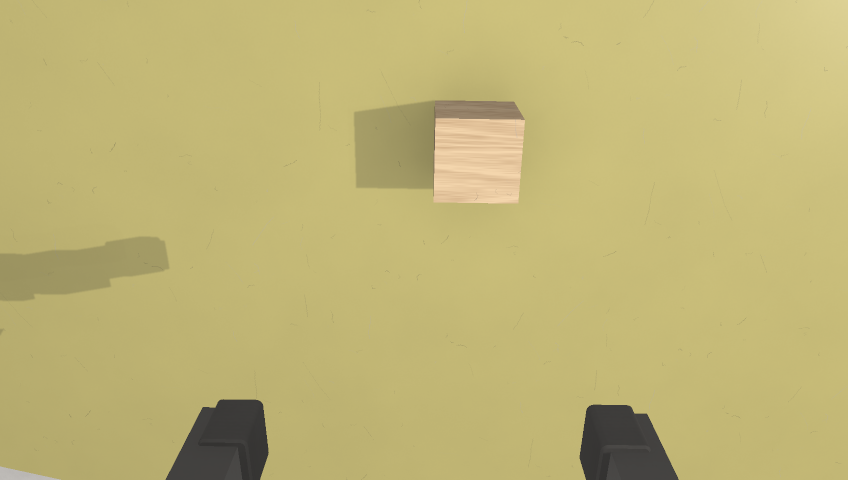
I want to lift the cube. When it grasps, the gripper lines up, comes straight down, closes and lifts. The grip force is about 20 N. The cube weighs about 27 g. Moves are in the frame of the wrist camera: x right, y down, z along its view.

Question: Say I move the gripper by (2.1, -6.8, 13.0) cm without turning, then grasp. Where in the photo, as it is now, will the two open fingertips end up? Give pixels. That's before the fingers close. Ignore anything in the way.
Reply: (386, 188) and (554, 190)

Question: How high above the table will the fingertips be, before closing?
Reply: 1.8 cm

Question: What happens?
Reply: It's held firmly, and lifts cleanly.

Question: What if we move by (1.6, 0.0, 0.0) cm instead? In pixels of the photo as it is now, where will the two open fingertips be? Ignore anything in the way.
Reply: (332, 427) and (648, 432)

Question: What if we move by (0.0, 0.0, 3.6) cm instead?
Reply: (297, 391) and (551, 395)

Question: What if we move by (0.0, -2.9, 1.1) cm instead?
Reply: (277, 300) and (571, 304)

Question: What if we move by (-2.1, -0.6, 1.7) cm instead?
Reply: (204, 386) and (486, 390)

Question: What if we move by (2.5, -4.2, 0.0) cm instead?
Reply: (370, 252) and (686, 256)

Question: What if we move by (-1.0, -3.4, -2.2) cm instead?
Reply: (189, 294) and (560, 300)

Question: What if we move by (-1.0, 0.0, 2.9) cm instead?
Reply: (258, 397) and (522, 400)
